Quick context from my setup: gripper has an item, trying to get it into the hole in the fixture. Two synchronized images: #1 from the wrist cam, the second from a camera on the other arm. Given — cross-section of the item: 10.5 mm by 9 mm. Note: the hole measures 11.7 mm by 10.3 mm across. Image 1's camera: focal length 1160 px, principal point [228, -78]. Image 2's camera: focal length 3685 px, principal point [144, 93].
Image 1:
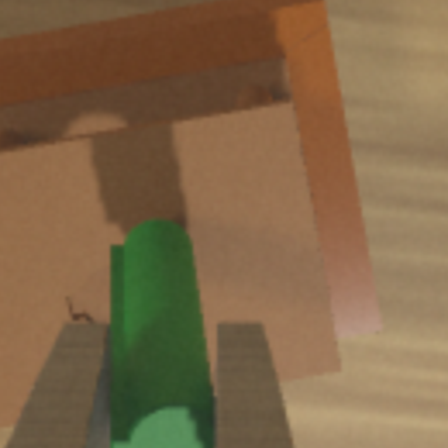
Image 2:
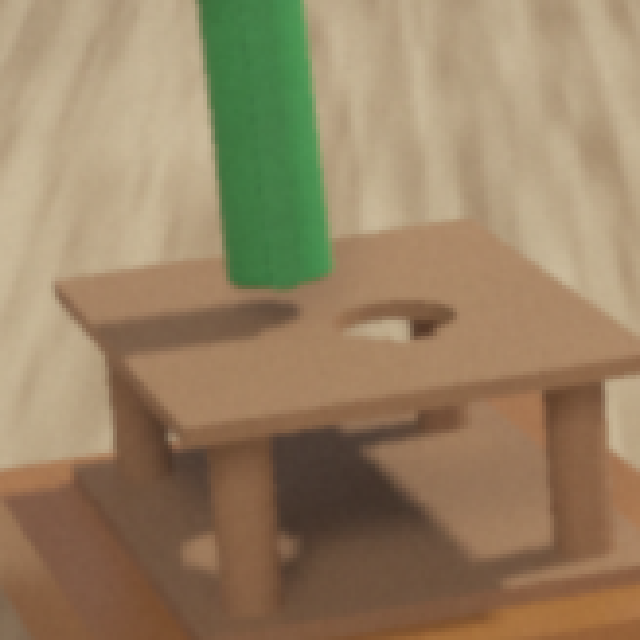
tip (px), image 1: [157, 250]
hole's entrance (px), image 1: [117, 300]
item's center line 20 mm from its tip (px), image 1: [164, 335]
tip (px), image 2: [280, 278]
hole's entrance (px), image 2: [394, 318]
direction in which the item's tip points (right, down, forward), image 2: [0.11, 0.99, 0.12]
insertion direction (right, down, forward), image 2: [0.09, 0.97, 0.22]
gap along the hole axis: 2.8 mm
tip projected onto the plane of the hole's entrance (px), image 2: [283, 311]
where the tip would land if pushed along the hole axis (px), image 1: [158, 239]

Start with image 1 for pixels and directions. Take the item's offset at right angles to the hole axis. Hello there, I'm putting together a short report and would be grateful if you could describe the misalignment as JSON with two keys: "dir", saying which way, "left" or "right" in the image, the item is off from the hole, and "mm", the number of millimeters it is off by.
{"dir": "right", "mm": 4.1}

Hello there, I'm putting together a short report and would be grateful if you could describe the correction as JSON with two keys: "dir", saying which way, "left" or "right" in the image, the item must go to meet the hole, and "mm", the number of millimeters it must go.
{"dir": "left", "mm": 4.1}

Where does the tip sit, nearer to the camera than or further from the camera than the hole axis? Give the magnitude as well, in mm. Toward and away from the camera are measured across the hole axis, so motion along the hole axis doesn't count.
9.4 mm nearer

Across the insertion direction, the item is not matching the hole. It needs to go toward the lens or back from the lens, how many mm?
Back from the lens, 9.4 mm.

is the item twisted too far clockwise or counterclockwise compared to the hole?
clockwise

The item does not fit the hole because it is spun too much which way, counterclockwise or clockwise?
clockwise

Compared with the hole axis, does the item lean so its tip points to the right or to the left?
left

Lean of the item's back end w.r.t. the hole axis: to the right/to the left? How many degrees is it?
5 degrees right

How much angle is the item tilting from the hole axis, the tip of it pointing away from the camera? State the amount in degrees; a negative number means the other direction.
+2

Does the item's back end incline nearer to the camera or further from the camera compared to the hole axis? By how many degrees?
2 degrees nearer

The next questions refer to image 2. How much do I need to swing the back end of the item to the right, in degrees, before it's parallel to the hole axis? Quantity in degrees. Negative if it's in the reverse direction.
+1
